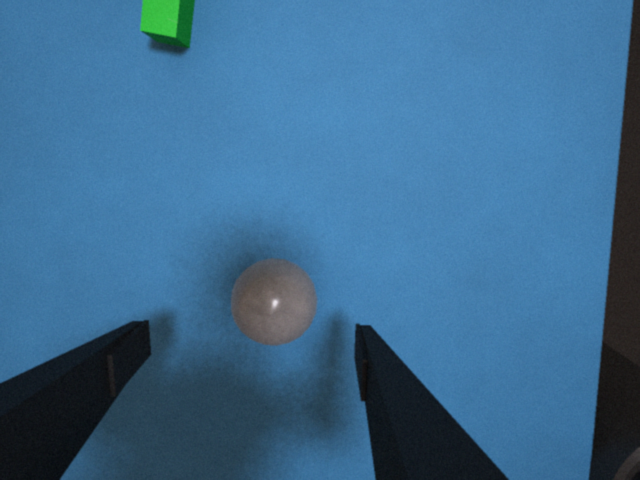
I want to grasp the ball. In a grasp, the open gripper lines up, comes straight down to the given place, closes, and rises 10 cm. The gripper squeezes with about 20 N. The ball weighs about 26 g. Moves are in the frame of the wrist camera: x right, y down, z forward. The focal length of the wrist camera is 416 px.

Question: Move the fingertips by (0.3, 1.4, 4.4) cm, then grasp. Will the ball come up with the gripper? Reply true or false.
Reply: false
